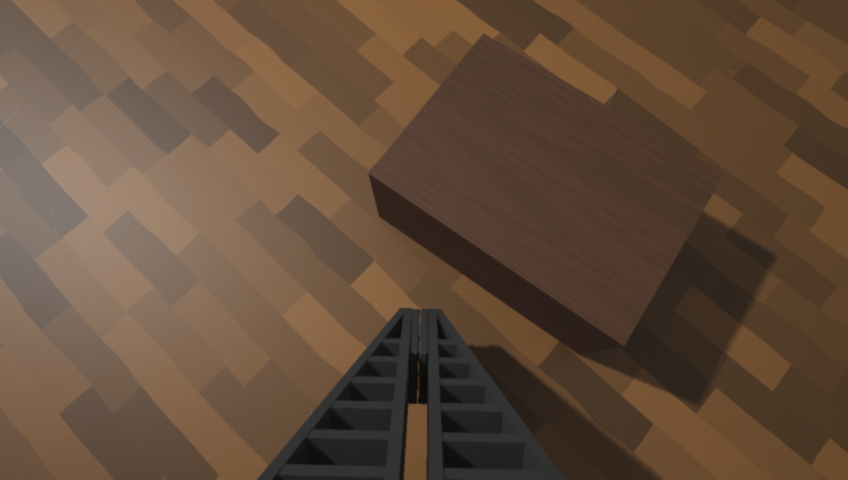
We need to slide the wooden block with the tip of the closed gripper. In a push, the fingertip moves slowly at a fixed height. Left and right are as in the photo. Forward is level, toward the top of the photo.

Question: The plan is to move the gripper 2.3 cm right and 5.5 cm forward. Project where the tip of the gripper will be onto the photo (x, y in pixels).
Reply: (495, 151)

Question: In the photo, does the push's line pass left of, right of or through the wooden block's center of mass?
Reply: Left of it

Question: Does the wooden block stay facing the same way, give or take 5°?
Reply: No.
